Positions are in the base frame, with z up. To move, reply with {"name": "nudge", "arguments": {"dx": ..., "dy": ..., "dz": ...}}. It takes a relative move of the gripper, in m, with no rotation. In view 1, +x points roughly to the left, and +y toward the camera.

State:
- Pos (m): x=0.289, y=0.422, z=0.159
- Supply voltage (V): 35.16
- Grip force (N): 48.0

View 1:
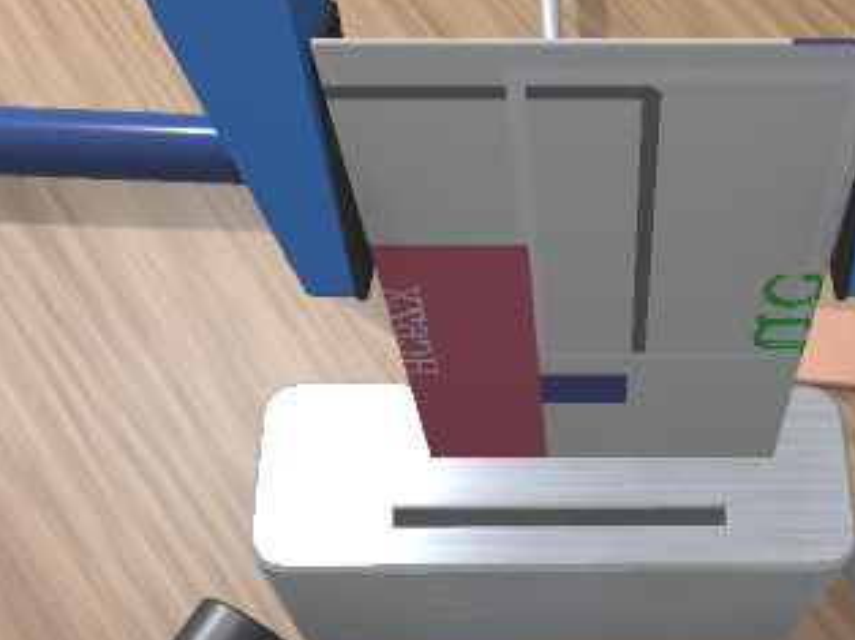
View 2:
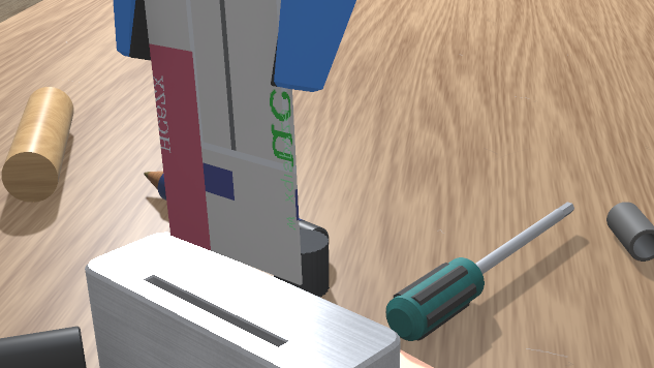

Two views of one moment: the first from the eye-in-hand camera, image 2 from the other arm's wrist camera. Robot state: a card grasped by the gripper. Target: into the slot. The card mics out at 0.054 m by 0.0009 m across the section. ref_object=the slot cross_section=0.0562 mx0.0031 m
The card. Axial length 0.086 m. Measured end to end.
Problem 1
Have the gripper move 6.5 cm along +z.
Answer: {"name": "nudge", "arguments": {"dx": 0.000, "dy": 0.000, "dz": 0.065}}
